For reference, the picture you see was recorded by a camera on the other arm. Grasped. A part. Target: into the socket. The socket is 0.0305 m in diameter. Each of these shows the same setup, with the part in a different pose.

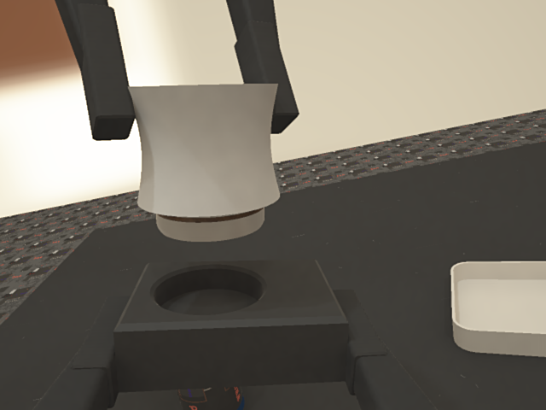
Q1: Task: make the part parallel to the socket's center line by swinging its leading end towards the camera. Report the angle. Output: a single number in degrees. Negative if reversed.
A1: 1

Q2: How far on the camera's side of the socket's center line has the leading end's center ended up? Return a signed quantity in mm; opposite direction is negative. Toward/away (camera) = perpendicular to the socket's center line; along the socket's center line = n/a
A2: -3.0

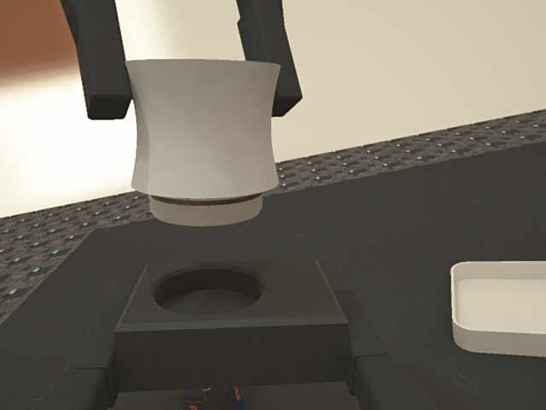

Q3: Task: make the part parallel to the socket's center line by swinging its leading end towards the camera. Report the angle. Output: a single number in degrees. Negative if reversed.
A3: 0

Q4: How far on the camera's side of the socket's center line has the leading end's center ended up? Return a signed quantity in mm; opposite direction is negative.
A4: 0.0

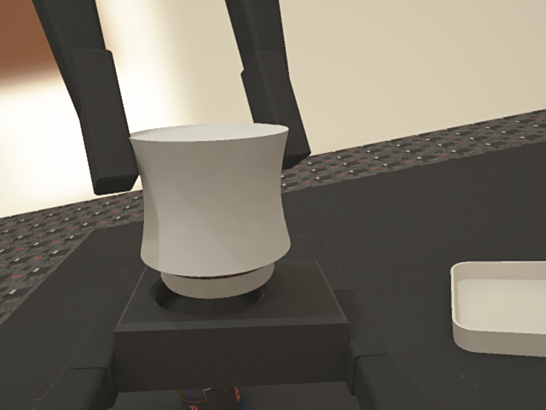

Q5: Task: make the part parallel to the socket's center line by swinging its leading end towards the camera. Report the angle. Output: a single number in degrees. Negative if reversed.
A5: 1

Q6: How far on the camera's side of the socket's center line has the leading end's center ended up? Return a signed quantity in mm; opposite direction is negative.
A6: 6.2

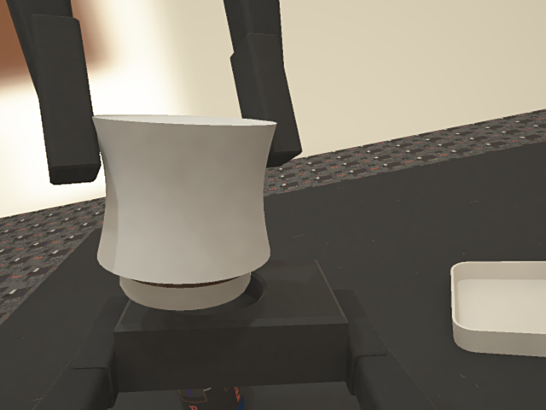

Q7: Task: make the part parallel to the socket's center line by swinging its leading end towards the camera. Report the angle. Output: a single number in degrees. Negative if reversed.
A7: -1

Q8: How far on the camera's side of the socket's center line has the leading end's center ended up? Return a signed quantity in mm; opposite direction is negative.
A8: 18.3

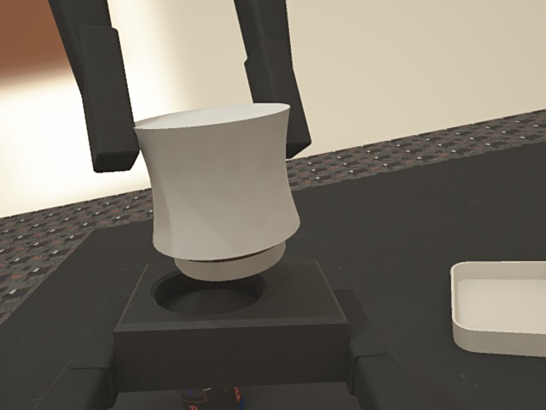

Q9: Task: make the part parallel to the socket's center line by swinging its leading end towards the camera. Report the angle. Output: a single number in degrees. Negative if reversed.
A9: 3

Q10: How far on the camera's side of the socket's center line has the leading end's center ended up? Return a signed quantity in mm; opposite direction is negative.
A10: 4.1

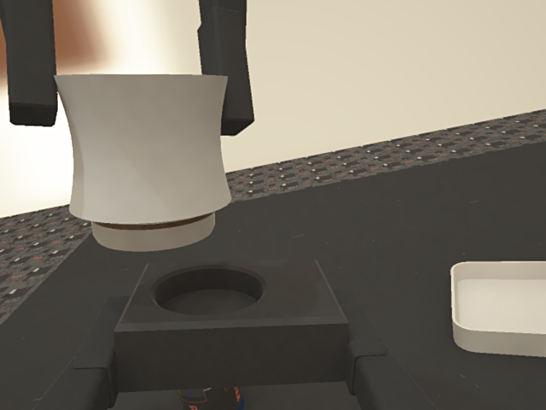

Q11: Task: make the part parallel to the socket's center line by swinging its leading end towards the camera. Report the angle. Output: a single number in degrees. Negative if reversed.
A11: 0

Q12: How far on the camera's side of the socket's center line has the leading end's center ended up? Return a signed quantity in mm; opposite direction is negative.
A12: 5.7

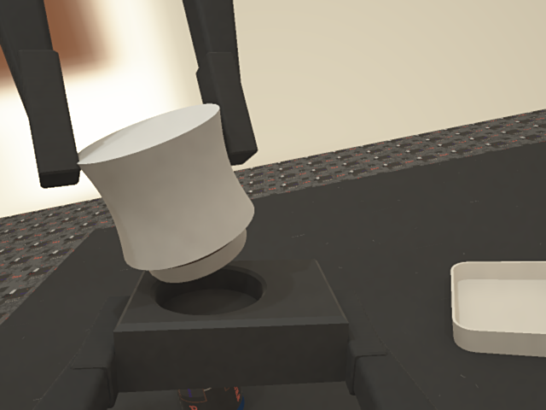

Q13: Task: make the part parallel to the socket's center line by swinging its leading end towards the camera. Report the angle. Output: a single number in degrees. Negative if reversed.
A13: 8

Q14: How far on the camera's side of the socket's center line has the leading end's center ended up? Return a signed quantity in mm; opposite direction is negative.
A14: -6.1

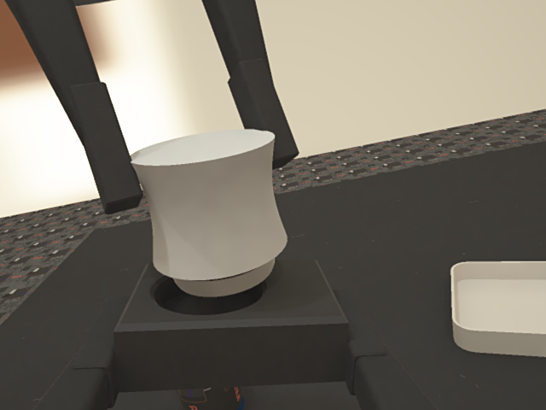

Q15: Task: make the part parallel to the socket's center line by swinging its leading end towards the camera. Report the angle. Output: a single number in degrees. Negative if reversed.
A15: 4

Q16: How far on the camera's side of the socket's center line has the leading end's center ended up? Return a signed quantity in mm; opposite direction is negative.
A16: -4.7
